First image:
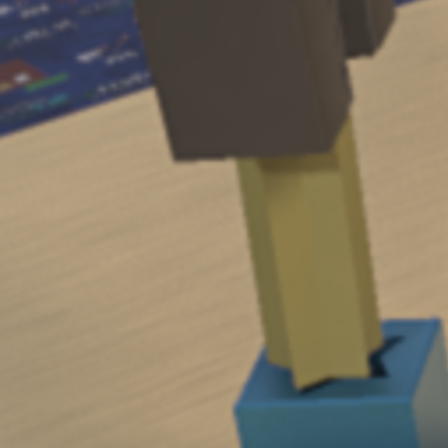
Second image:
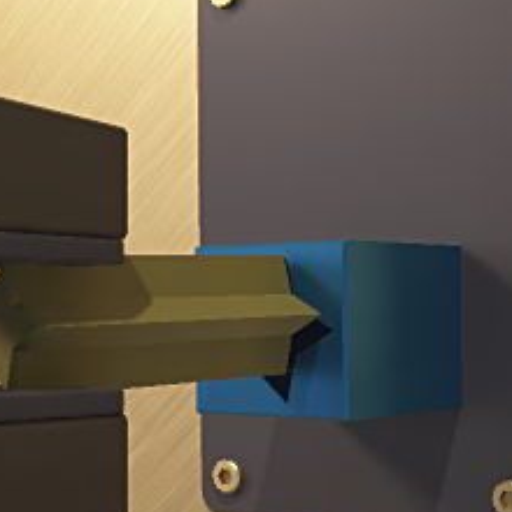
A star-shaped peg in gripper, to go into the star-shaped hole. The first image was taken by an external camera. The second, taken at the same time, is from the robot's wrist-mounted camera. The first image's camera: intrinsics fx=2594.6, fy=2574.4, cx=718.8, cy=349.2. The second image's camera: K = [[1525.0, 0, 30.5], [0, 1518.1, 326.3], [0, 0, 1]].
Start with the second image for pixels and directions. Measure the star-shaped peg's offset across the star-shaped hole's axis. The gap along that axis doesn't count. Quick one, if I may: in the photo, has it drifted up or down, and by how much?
Up, 1.7 mm
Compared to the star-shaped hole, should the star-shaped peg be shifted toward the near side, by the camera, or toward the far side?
Toward the far side, 0.8 mm.
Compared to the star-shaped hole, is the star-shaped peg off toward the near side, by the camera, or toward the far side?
Toward the near side, 0.8 mm.
